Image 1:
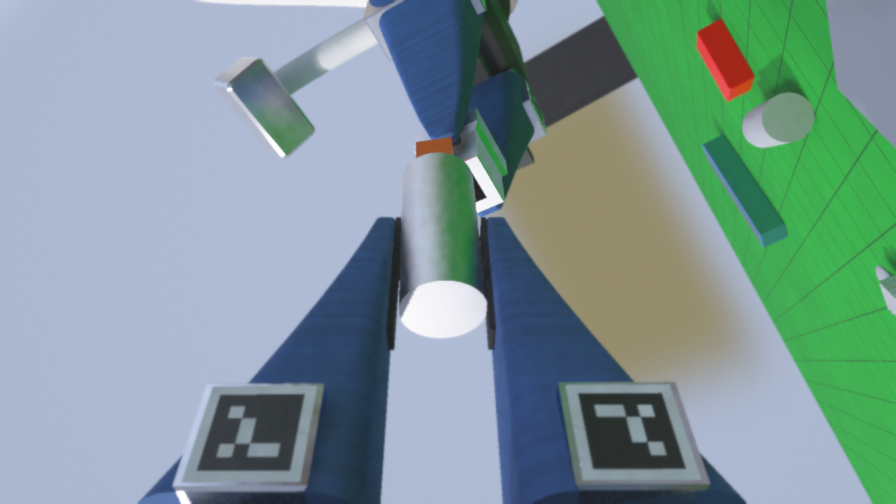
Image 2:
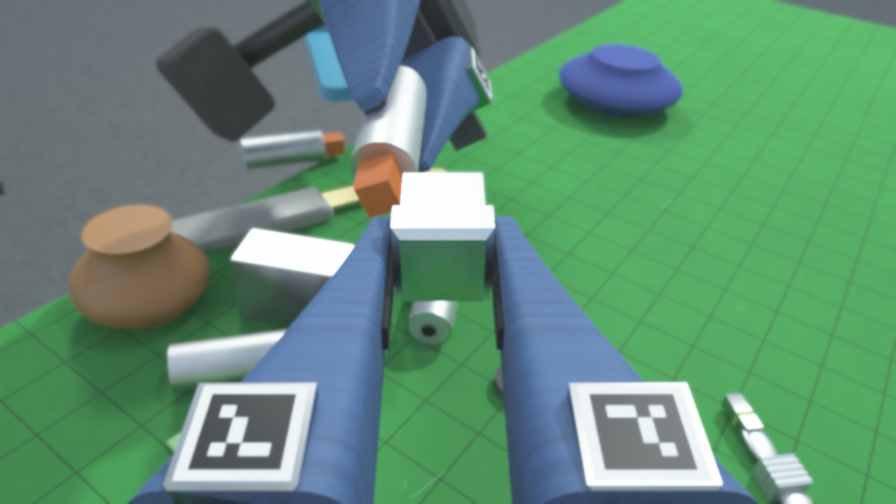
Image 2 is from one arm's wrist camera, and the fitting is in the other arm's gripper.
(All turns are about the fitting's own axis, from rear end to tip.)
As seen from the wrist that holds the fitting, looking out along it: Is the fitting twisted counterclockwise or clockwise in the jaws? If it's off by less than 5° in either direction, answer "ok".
Counterclockwise
